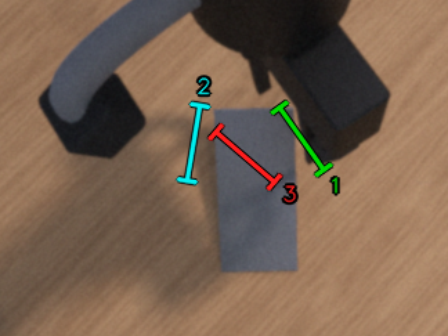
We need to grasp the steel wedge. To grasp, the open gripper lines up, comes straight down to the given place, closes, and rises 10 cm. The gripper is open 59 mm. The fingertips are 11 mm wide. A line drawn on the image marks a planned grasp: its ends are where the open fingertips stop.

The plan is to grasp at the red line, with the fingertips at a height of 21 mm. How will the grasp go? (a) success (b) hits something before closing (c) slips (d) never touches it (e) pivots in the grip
b
